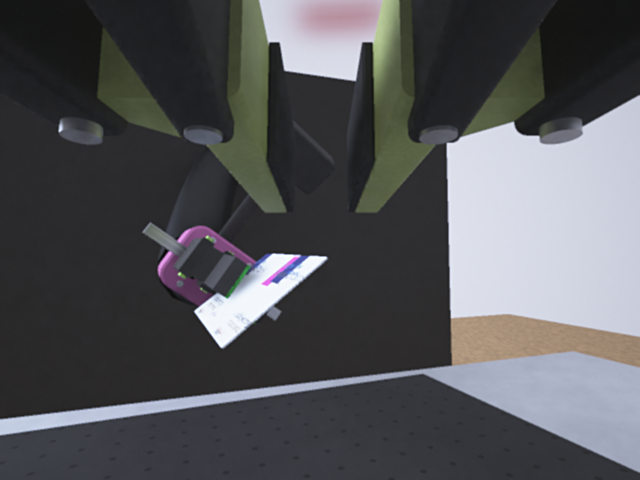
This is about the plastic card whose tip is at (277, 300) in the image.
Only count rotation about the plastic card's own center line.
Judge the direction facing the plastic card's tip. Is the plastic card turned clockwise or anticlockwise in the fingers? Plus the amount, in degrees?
clockwise, 17°
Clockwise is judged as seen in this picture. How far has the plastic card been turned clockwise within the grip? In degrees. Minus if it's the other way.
17
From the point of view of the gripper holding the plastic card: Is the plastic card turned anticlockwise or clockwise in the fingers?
anticlockwise
